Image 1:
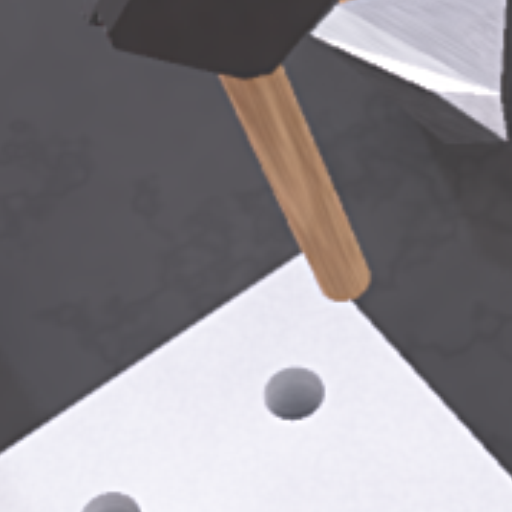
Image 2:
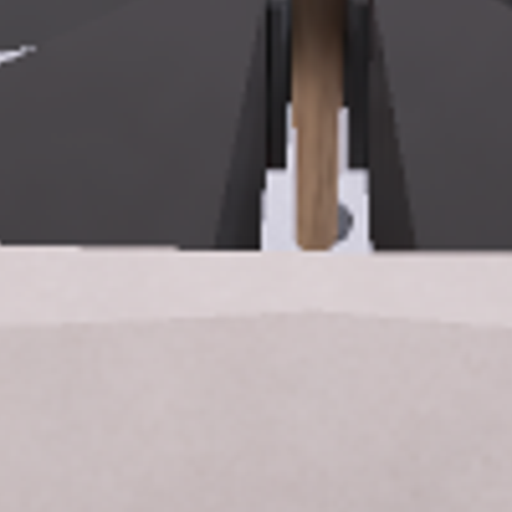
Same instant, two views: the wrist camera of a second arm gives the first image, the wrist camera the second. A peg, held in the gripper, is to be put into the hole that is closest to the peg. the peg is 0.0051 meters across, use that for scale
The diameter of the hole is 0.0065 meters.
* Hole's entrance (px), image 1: [294, 393]
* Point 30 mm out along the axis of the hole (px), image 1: [247, 231]
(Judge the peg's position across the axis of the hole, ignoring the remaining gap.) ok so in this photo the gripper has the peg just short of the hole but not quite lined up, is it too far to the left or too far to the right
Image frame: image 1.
too far to the right
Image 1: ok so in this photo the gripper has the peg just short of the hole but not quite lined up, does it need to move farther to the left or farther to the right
farther to the left
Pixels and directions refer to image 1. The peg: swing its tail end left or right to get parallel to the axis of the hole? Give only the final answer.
Right
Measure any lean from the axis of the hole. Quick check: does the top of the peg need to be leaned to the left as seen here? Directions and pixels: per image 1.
No.
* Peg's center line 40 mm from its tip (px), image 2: [317, 56]
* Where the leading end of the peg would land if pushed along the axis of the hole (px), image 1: [362, 362]
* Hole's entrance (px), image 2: [328, 222]
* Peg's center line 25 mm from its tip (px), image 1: [272, 119]
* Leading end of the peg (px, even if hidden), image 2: [315, 238]
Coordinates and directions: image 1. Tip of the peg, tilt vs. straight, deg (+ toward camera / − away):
4°
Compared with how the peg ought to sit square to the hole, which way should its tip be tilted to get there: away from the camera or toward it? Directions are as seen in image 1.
Away from the camera
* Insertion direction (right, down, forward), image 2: [0.19, 0.51, 0.84]
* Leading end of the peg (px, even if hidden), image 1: [346, 283]
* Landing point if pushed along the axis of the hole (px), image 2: [327, 279]
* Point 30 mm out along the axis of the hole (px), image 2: [304, 127]
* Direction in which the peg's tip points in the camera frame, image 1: [0.15, 0.45, 0.88]
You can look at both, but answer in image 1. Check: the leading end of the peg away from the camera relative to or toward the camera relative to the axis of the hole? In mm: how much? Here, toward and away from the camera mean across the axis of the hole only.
Away, 1.8 mm
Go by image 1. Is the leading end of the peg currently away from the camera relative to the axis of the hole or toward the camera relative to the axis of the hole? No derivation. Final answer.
Away
